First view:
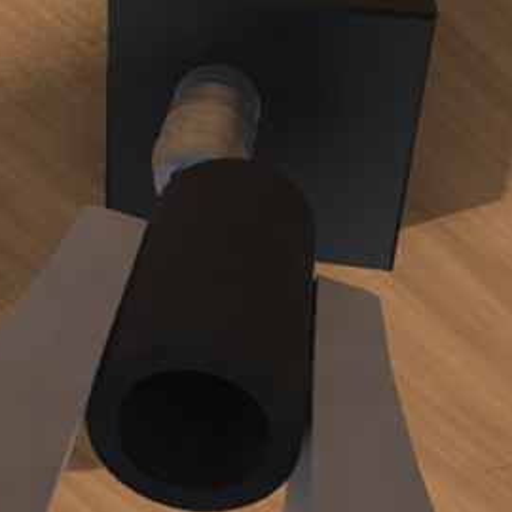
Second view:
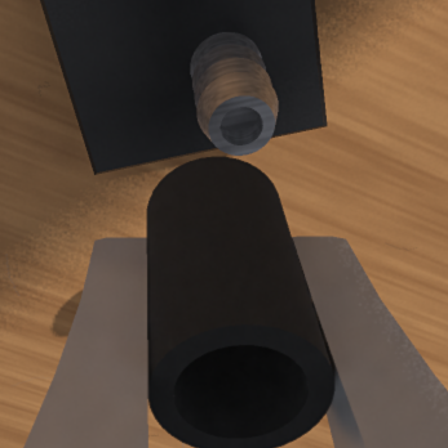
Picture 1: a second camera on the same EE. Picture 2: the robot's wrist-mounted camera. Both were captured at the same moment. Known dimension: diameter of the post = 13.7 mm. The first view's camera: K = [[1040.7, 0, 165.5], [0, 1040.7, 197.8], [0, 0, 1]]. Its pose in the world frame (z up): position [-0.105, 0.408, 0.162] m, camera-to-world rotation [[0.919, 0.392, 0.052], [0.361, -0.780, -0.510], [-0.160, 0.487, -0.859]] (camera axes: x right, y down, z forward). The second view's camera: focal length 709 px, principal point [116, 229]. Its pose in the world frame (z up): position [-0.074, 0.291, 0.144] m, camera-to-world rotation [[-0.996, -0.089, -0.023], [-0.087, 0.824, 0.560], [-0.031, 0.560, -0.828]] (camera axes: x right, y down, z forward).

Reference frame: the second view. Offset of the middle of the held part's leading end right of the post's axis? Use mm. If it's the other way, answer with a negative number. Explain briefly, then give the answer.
Leading end at [213, 214], post at [241, 126]
Gap along the axis ≈ 17.3 mm
Pushed straight on, it lands at [204, 158]
Its miss has a component of 42.6 px left
Scale that way ≈ 6.2 px/mm
Offset = 42.6 / 6.2 = 6.9 mm
So: -6.9
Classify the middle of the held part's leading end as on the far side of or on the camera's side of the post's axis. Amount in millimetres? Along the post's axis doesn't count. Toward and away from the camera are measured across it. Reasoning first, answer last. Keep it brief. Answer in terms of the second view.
The second view: leading end at [213, 214], post at [241, 126]
The first view: leading end at [233, 230], post at [193, 185]
Let g be the gap along the axis, d the offset away from the second view's camera, and s the offset to the right in the second view
s ≈ -6.9 mm
In the second view it looks 11.2 mm out along the axis: 0.45 g + 0.89 d + 0.06 s = 11.2
In the first view it looks 3.8 mm out along the axis: 0.5 g - 0.85 d + 0.18 s = 3.8
Solving: g = 17.4 mm, d = 4.3 mm
So: 4.3 mm to the far side
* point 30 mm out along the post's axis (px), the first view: [156, 315]
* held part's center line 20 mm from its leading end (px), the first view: [212, 331]
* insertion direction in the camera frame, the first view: [0.16, -0.49, 0.86]
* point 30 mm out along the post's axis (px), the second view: [269, 230]
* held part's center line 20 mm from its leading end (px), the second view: [226, 302]
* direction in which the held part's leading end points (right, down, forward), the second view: [0.03, -0.56, 0.83]
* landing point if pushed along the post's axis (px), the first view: [246, 162]
